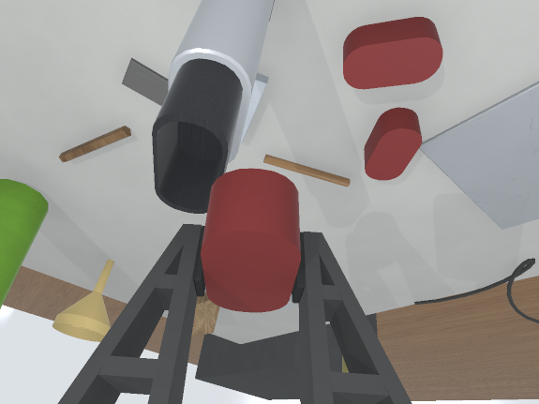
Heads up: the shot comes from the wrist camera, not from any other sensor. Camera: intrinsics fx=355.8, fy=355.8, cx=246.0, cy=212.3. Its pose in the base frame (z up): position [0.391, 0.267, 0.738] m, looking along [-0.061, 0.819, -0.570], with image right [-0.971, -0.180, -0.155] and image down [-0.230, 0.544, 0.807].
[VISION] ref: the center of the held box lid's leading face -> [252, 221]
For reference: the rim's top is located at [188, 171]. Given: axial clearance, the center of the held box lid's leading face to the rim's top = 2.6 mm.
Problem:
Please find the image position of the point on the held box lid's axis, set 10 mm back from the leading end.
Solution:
[250, 254]
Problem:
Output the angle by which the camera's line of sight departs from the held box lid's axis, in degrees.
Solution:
54
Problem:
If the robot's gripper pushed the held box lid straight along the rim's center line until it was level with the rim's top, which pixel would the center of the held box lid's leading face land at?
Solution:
[254, 212]
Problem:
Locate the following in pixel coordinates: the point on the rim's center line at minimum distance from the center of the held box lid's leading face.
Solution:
[185, 180]
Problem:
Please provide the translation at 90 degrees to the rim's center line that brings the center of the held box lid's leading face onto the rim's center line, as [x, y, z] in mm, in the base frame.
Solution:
[18.2, -10.1, 0.0]
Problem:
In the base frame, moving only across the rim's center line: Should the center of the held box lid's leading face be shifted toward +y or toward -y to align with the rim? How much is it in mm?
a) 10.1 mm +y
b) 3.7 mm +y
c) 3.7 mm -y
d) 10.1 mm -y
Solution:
d
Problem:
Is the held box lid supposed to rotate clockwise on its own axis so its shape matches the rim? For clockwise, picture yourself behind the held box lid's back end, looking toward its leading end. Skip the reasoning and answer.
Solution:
yes
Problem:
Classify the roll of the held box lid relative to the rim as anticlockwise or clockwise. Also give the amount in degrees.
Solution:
9 degrees anticlockwise
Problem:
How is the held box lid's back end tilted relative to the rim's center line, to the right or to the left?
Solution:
right
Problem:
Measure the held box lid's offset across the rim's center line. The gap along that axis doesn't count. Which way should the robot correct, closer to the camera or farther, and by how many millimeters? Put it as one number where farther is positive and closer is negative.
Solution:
-9.8 mm
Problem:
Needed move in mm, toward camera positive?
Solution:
9.8 mm
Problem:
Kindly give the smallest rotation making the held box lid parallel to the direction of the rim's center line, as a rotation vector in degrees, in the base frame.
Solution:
[-3, 5, 0]
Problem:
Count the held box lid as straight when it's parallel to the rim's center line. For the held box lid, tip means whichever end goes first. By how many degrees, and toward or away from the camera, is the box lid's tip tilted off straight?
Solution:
3 degrees, away from the camera.
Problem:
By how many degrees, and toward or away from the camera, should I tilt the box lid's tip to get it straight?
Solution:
3 degrees, toward the camera.
